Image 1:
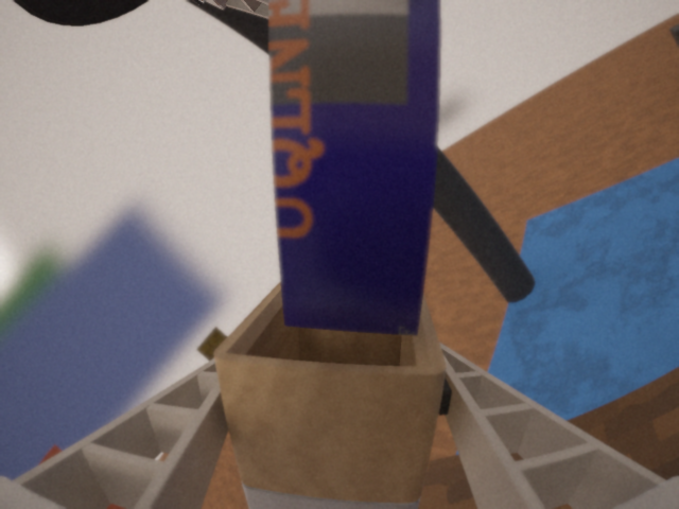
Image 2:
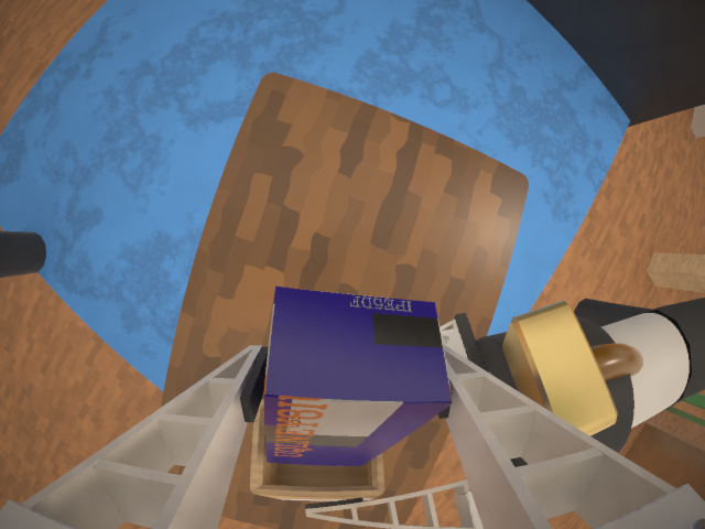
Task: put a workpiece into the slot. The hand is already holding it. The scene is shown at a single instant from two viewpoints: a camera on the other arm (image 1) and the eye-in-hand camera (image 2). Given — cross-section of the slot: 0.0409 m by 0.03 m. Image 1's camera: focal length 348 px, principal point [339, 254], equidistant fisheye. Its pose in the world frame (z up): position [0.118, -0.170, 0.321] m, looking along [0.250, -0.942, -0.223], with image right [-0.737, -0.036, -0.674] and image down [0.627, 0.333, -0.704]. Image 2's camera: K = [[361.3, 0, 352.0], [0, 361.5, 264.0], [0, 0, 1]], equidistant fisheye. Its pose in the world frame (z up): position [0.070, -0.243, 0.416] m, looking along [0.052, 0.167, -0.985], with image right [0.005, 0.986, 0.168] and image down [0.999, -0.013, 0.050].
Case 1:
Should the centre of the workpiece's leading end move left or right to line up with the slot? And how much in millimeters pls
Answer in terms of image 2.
Right, 0.2 mm
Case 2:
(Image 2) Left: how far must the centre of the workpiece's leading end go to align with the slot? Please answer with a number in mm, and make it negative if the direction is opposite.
-0.2
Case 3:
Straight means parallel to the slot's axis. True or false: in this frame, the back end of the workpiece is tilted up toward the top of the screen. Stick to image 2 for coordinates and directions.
True
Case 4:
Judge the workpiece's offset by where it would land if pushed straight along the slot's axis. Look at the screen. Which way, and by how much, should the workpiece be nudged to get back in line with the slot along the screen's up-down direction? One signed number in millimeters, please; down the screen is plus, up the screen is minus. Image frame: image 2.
+3.6 mm
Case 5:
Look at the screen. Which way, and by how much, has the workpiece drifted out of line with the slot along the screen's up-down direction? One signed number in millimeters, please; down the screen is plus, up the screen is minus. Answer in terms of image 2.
-3.6 mm
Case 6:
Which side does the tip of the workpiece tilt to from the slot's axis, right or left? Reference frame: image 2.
Left
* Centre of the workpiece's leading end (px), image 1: [358, 284]
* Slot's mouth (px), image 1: [341, 310]
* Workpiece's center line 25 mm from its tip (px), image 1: [360, 165]
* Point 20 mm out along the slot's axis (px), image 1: [341, 217]
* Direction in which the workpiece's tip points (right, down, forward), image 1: [0.00, 0.91, 0.41]
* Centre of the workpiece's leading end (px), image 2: [314, 435]
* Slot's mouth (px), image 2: [316, 447]
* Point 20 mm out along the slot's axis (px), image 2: [311, 437]
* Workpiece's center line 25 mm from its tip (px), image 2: [324, 417]
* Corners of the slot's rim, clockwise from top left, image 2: [265, 409], [368, 409], [372, 485], [261, 484]
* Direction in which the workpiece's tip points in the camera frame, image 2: [-0.21, 0.64, 0.74]
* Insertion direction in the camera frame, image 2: [-0.01, 0.63, 0.78]
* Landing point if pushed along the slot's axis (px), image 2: [316, 438]
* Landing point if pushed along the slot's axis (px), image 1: [357, 310]
